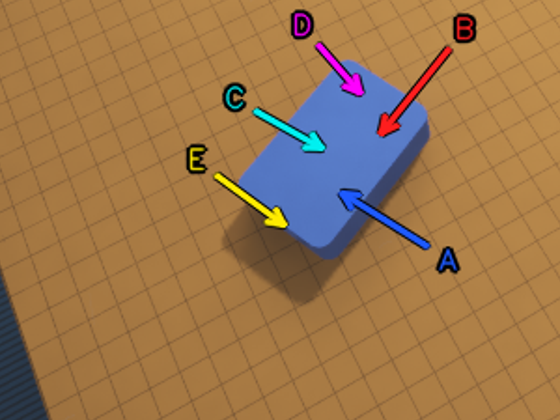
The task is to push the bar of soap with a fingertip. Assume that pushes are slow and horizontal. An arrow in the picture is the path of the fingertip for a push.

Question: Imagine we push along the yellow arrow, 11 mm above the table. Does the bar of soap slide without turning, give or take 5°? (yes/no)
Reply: no
